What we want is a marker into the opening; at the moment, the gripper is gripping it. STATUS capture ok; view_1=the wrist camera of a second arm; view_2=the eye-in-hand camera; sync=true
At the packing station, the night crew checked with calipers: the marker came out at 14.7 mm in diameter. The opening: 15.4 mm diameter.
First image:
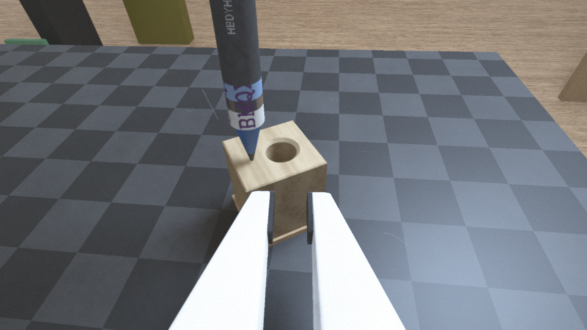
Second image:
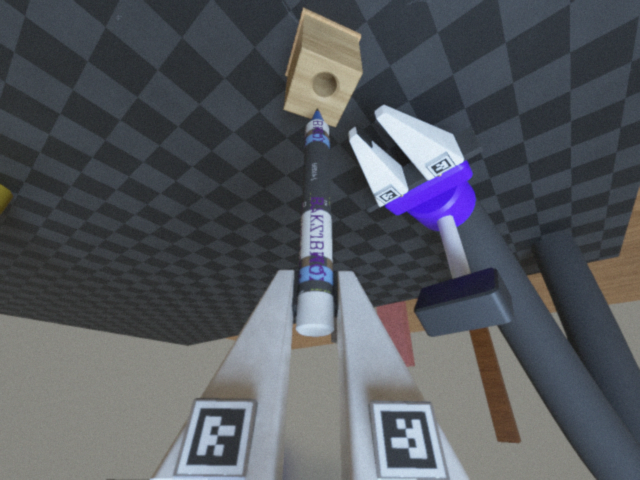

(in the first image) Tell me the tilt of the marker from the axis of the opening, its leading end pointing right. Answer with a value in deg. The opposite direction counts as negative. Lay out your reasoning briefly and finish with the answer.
Leading end at (251, 160)
50 mm back along its center line: (239, 56)
If it were straight, that would be at (235, 57)
The difference has a component of 4.3 px right
At about 2.8 px/mm, that's 4.3 / 2.8 = 1.5 mm
Its tail end leans asin(1.5 / 50) = 2° that way, so its leading end points left
=> -2
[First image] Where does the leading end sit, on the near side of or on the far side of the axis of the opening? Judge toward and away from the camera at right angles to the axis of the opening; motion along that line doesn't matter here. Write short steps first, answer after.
The first image: leading end at (251, 160), opening at (280, 149)
The second image: leading end at (317, 109), opening at (324, 87)
Let g be the gap along the axis, d the offset away from the first image's camera, and s the offset to the right in the first image
s ≈ -14.3 mm
In the first image it looks -4.0 mm out along the axis: 0.76 g + 0.65 d + 0.04 s = -4.0
In the second image it looks 12.7 mm out along the axis: 0.5 g - 0.54 d - 0.67 s = 12.7
Solving: g = 0.2 mm, d = -5.6 mm
=> near side
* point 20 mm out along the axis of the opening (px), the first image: (278, 115)
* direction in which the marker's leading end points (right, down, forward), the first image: [0.00, 0.74, 0.67]
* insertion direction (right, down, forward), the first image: [0.03, 0.72, 0.69]
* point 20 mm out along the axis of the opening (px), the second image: (324, 106)
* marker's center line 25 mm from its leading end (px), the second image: (317, 132)
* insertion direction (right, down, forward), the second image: [0.01, -0.86, 0.50]
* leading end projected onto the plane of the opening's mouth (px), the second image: (317, 108)
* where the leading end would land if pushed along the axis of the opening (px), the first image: (252, 160)
